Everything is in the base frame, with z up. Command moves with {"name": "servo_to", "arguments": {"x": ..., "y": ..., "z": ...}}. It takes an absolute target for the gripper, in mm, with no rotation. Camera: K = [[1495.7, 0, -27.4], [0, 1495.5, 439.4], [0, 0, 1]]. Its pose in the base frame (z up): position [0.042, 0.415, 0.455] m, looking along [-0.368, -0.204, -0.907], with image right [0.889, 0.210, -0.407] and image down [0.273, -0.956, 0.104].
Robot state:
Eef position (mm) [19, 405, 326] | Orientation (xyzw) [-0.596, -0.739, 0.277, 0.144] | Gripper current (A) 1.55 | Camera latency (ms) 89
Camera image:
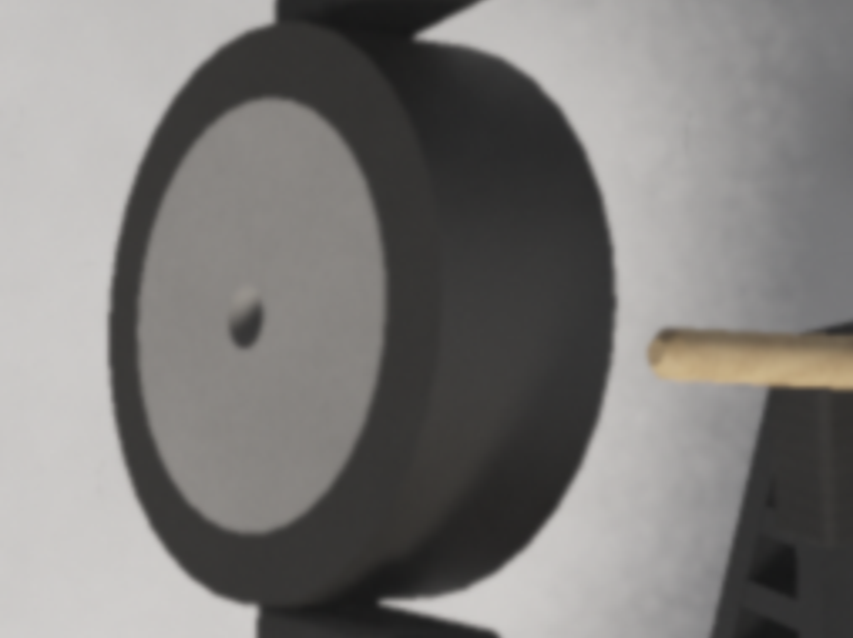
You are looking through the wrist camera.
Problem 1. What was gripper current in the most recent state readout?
1.55 A
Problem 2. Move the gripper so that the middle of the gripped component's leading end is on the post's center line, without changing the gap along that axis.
{"name": "servo_to", "arguments": {"x": 18, "y": 403, "z": 324}}
